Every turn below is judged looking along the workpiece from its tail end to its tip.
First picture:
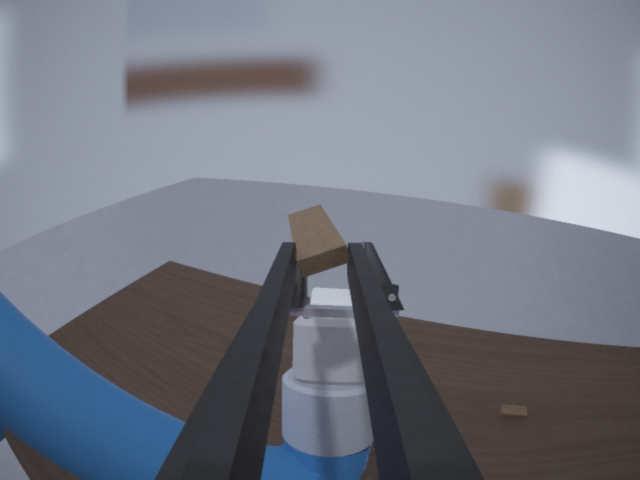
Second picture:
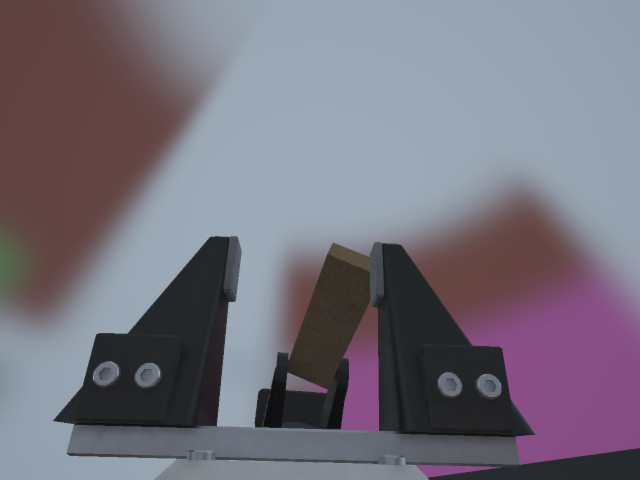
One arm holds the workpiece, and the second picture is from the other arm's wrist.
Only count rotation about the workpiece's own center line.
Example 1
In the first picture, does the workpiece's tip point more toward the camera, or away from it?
Away
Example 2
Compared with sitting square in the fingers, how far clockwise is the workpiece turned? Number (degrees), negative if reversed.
-17
